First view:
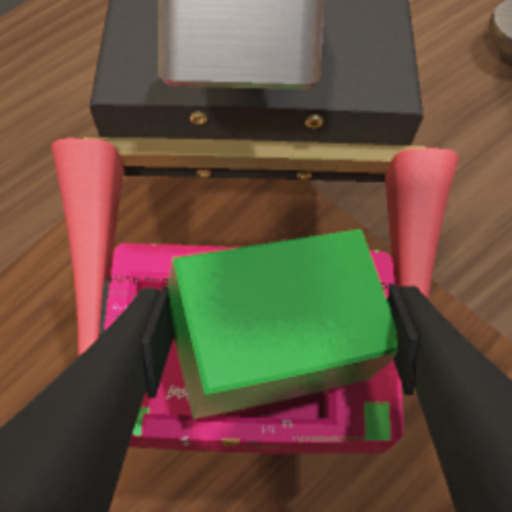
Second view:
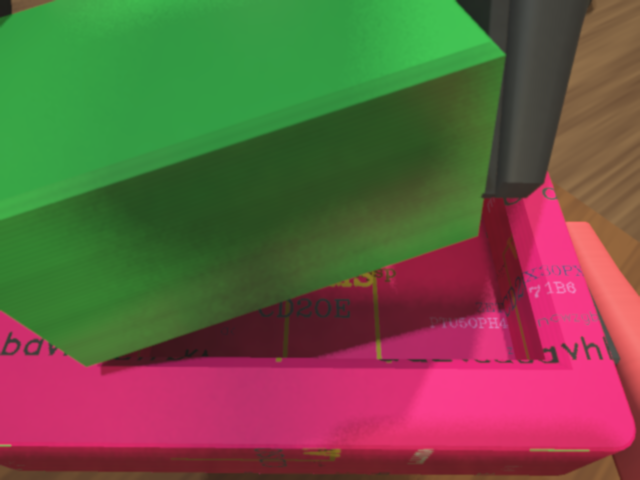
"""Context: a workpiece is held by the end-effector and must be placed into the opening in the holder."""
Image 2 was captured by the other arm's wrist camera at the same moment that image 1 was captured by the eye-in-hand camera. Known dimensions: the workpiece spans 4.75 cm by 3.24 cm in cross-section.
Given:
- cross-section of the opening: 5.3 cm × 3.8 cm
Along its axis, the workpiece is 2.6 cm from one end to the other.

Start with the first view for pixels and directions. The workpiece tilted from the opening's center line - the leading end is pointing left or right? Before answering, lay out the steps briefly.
Leading end at [267, 341]
20 mm back along its center line: [284, 313]
If it were straight, that would be at [270, 311]
The difference has a component of 14.5 px right
At about 4.3 px/mm, that's 14.5 / 4.3 = 3.4 mm
Its tail end leans asin(3.4 / 20) = 10° that way, so its leading end points left
=> left

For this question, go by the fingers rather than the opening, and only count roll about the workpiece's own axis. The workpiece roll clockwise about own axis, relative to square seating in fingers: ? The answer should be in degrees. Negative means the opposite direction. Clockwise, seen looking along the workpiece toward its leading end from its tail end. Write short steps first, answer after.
Across its leading end, its midline runs from [252, 288] to [283, 396]
Square in the fingers, that would run from [267, 287] to [267, 398]
So it's rolled about 15° counterclockwise
=> -15

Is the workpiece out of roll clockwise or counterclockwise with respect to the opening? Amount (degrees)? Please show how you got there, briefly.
Across its leading end, its midline runs from [252, 288] to [283, 396]
Matched to the opening, that would run from [268, 287] to [266, 398]
So it's rolled about 16° counterclockwise
=> 16° counterclockwise

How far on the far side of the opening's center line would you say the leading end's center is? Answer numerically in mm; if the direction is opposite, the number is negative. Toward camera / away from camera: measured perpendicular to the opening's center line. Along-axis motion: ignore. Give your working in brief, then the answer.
The first view: leading end at [267, 341], opening at [228, 345]
The second view: leading end at [259, 205], opening at [333, 226]
Let g be the gap along the axis, d the offset away from the first view's camera, and s the offset to the right in the first view
s ≈ 10.2 mm
In the first view it looks 0.7 mm out along the axis: 0.34 g + 0.94 d - 0.08 s = 0.7
In the second view it looks 2.6 mm out along the axis: 0.59 g - 0.81 d - 0.03 s = 2.6
Solving: g = 4.8 mm, d = -0.1 mm
=> -0.1

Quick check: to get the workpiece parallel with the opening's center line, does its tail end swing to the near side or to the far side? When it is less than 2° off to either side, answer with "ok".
ok

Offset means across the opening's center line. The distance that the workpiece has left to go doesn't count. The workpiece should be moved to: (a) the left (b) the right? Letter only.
a
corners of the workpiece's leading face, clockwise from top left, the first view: [169, 302], [330, 274], [364, 377], [195, 415]
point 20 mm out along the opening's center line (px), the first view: [227, 317]
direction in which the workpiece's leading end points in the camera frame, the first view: [-0.23, 0.50, 0.84]
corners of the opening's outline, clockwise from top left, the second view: [173, 133], [492, 135], [551, 354], [117, 350]
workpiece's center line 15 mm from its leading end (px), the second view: [223, 121]
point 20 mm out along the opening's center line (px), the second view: [337, 119]
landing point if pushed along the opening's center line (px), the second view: [262, 225]
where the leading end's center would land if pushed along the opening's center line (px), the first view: [266, 347]

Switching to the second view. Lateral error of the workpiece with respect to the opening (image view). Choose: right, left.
Left

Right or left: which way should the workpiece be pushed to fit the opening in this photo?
It should be pushed to the right.
